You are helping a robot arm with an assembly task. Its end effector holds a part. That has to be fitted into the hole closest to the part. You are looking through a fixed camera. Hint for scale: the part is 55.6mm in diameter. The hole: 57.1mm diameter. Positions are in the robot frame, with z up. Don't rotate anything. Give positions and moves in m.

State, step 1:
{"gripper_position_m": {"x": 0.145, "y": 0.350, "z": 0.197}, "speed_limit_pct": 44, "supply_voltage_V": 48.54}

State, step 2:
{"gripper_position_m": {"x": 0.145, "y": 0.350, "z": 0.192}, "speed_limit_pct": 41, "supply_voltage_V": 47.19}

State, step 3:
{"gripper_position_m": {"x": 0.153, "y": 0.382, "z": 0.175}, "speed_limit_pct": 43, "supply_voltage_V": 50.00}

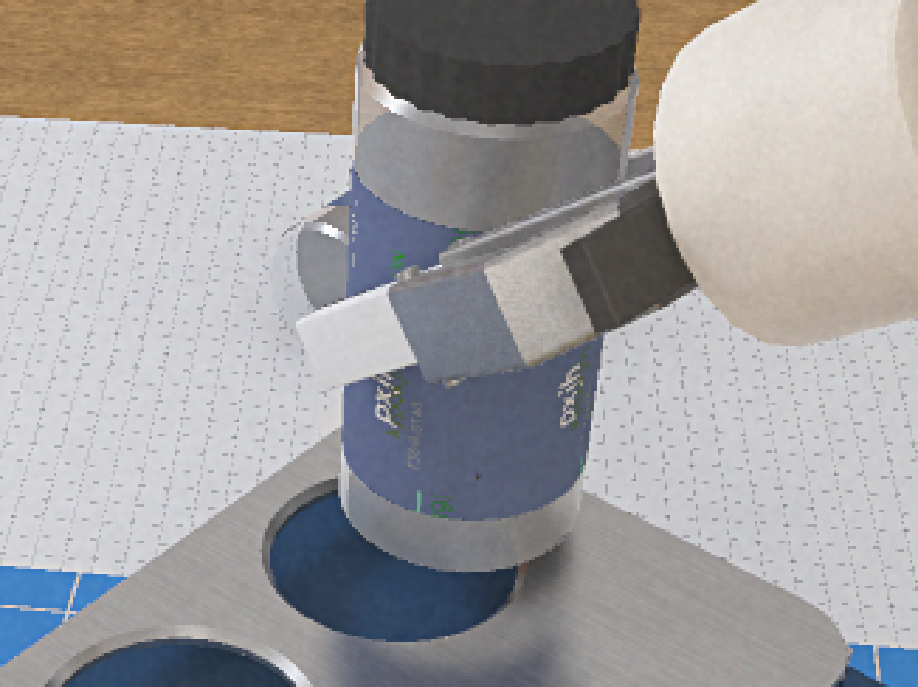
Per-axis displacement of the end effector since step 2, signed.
{"x": 0.008, "y": 0.032, "z": -0.017}
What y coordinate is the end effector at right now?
0.382
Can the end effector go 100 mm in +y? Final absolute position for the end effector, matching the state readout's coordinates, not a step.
{"x": 0.153, "y": 0.482, "z": 0.175}
